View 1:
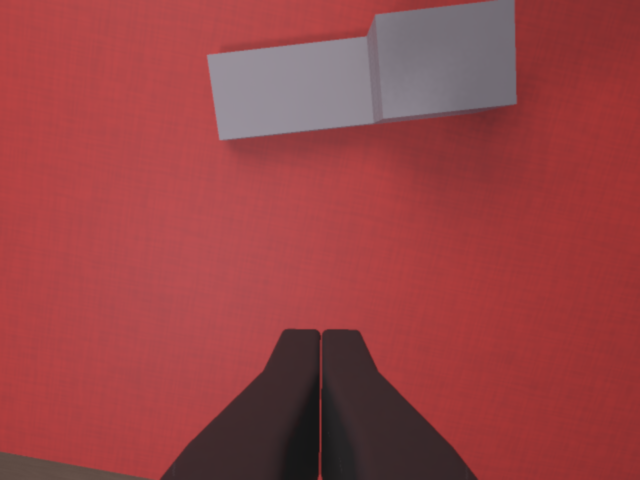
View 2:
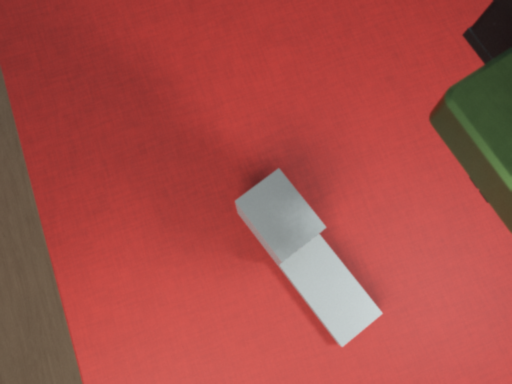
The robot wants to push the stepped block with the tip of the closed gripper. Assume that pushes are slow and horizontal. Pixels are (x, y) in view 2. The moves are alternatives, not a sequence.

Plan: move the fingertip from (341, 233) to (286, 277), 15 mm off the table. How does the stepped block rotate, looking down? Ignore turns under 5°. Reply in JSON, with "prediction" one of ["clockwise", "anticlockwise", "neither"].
{"prediction": "clockwise"}

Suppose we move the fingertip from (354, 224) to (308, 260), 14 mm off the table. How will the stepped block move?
It slides, and turns clockwise by about 25° (seen from above).

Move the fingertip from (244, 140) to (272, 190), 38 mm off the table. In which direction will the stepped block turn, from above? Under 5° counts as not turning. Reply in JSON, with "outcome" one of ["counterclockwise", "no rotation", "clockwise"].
{"outcome": "no rotation"}

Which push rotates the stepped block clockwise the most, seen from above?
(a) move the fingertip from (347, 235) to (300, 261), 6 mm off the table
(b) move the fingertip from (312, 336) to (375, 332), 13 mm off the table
(a)
